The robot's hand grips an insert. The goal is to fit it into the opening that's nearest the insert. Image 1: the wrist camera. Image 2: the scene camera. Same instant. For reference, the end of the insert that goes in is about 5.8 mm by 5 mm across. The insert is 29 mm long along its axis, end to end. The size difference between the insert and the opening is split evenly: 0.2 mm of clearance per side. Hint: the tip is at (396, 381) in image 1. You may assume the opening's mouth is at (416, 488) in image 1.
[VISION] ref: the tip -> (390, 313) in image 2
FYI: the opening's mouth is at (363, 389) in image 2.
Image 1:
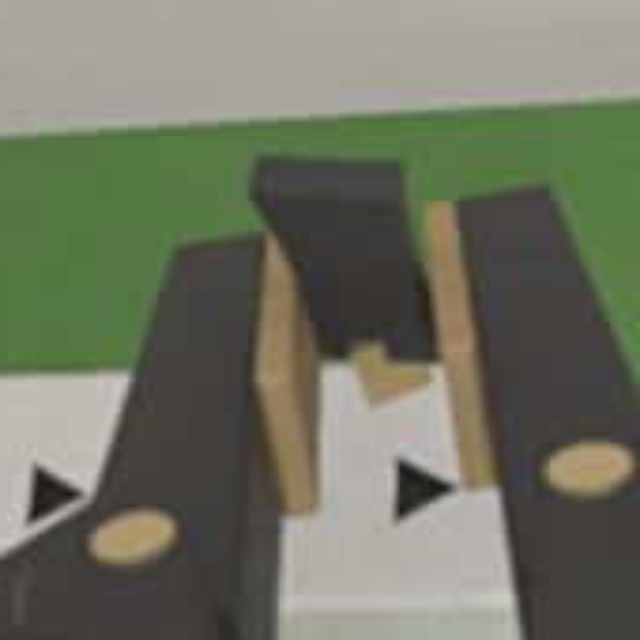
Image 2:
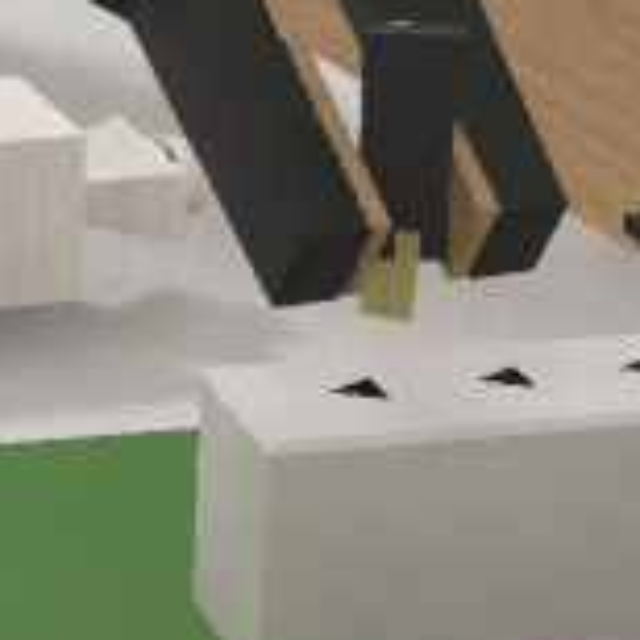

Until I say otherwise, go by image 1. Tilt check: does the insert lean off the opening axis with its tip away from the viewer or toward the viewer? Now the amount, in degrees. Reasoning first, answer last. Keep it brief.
Tip at (396, 381)
20 mm back along its center line: (350, 250)
If it were straight, that would be at (359, 250)
The difference has a component of 2.2 px away from the viewer
At about 11.62 px/mm, that's 2.2 / 11.62 = 0.2 mm
Its tail end leans asin(0.2 / 20) = 1° that way, so its tip points toward the viewer
So: toward, 1°

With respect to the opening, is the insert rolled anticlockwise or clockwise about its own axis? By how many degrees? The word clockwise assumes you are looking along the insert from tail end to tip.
clockwise, 7°

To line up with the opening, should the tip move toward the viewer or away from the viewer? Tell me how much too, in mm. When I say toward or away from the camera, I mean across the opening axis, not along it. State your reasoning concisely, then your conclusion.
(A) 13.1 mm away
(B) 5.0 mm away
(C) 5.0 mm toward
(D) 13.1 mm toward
Image 1: tip at (396, 381), opening at (416, 488)
Image 2: tip at (390, 313), opening at (363, 389)
Let g be the gap along the axis, d the offset away from image 1's camera, and s the offset to the right in image 1
s ≈ 0.8 mm
In image 1 it looks 8.9 mm out along the axis: 0.43 g + 0.9 d - 0.01 s = 8.9
In image 2 it looks 7.8 mm out along the axis: 0.93 g - 0.29 d - 0.22 s = 7.8
Solving: g = 10.2 mm, d = 5.0 mm
So: C

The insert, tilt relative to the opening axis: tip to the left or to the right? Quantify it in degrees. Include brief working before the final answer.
Tip at (396, 381)
20 mm back along its center line: (350, 250)
If it were straight, that would be at (359, 250)
The difference has a component of 8.7 px to the left
At about 13.86 px/mm, that's 8.7 / 13.86 = 0.6 mm
Its tail end leans asin(0.6 / 20) = 2° that way, so its tip points to the right
So: right, 2°
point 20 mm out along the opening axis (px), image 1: (384, 378)
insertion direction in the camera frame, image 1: [0.17, 0.53, 0.83]
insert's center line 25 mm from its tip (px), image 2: (412, 73)
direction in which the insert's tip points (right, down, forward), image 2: [-0.07, 0.90, 0.43]
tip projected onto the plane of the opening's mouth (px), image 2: (384, 406)
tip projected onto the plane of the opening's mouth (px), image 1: (411, 436)

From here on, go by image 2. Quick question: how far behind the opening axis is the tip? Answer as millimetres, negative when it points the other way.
-4.5

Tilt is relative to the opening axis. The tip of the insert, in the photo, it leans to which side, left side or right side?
left
